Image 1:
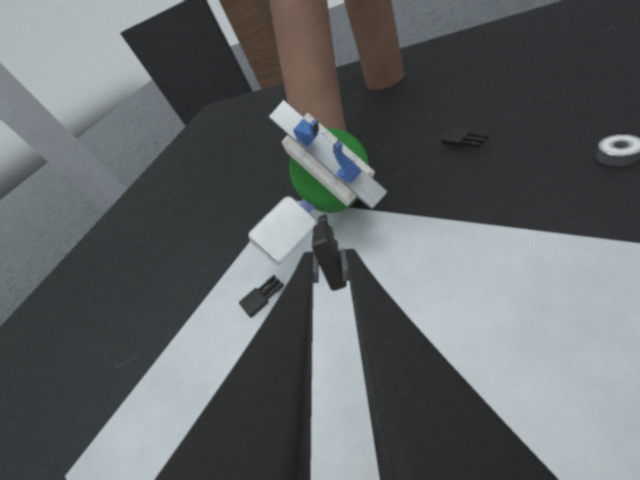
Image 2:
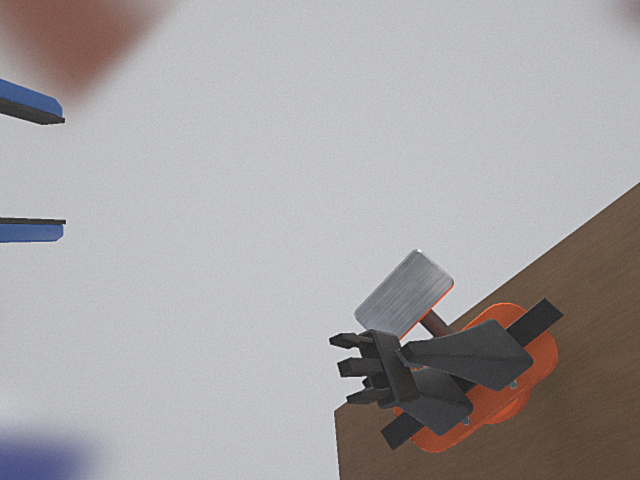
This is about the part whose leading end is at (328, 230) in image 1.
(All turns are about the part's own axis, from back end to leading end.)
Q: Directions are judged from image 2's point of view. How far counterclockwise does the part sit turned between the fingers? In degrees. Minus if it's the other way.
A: -18

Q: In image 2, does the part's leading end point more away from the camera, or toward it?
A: Toward
